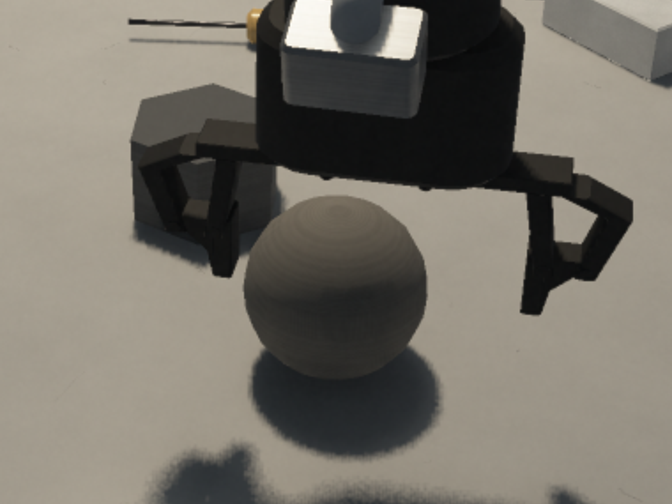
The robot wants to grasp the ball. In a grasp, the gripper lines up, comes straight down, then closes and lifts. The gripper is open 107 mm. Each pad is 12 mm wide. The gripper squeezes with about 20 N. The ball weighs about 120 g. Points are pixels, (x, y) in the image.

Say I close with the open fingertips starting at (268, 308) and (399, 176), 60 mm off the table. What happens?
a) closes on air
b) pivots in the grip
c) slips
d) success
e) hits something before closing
c
